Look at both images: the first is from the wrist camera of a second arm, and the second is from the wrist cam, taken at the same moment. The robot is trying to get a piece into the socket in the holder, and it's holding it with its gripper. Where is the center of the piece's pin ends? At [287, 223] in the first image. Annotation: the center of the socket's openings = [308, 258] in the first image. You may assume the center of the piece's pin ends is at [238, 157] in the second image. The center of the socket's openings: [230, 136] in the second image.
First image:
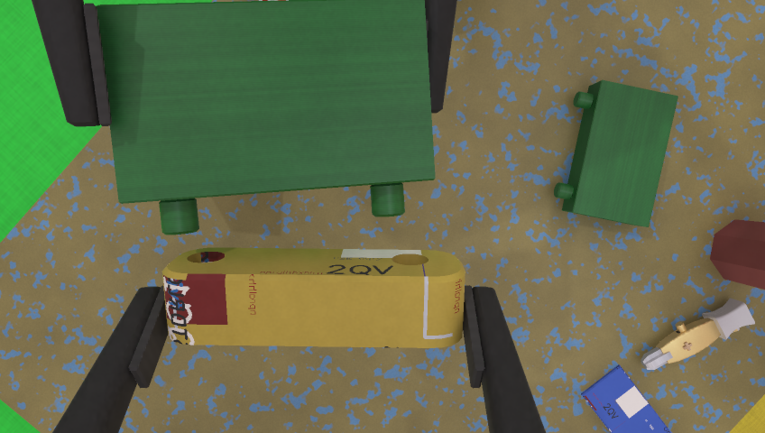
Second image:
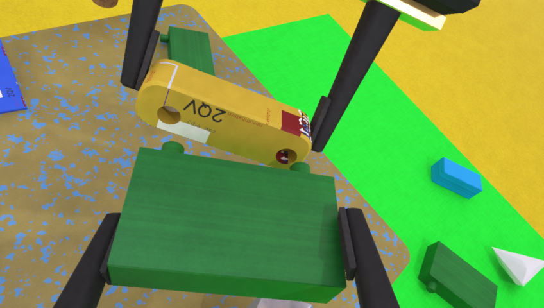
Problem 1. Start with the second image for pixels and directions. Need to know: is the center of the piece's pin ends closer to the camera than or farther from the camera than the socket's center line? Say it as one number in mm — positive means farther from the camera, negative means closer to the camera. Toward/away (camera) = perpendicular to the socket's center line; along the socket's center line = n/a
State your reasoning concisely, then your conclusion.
The second image: leading end at [238, 157], socket at [230, 136]
The first image: leading end at [287, 223], socket at [308, 258]
Let g be the gap along the axis, d the offset away from the second image's camera, and s the offset to the right in the second image
s ≈ 4.1 mm
In the second image it looks 7.0 mm out along the axis: 0.65 g + 0.76 d - 0.02 s = 7.0
In the first image it looks 8.1 mm out along the axis: 0.95 g + 0.31 d - 0.03 s = 8.1
Solving: g = 7.8 mm, d = 2.7 mm
Answer: 2.7
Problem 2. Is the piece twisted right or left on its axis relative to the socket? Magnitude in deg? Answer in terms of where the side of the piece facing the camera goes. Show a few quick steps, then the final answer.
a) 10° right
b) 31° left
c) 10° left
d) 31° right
Across its leading end, its midline runs from [162, 145] to [309, 168]
Matched to the socket, that would run from [164, 137] to [304, 175]
So it's rolled about 10° left
Answer: c
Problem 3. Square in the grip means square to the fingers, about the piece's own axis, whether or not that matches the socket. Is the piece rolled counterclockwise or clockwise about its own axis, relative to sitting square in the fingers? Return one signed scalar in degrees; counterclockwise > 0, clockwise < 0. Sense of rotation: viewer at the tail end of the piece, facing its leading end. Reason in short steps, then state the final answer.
Across its leading end, its midline runs from [162, 145] to [309, 168]
Square in the fingers, that would run from [164, 158] to [313, 156]
So it's rolled about 16° clockwise
Answer: -16
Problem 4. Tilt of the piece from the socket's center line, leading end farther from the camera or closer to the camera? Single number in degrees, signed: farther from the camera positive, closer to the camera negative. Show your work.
Leading end at [238, 157]
30 mm back along its center line: [233, 231]
If it were straight, that would be at [231, 223]
The difference has a component of 9.0 px farther from the camera
At about 1.89 px/mm, that's 9.0 / 1.89 = 4.8 mm
Its tail end leans asin(4.8 / 30) = 9° that way, so its leading end points closer to the camera
Answer: -9
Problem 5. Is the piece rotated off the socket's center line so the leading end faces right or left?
left
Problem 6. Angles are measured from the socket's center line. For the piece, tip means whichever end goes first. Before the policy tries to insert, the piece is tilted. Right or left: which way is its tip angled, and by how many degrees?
Left, 2 degrees
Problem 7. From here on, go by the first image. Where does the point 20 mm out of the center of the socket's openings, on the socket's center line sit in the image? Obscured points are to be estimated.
[305, 172]
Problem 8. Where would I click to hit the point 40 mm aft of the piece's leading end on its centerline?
[272, 47]
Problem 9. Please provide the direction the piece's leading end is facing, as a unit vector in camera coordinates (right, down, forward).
[0.07, 0.99, 0.09]
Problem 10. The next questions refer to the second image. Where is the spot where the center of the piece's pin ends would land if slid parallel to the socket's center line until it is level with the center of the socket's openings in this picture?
[240, 143]
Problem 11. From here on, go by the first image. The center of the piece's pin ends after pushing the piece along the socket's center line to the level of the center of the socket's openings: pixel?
[289, 256]
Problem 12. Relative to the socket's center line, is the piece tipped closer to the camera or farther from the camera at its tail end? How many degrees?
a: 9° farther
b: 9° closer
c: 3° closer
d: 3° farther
a
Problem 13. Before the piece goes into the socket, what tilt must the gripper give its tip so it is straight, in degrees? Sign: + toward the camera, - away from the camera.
-9°
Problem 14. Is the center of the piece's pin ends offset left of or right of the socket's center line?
left
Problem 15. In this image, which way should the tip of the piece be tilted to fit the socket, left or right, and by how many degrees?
Left, 3 degrees
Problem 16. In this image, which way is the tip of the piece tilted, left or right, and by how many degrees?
Right, 3 degrees
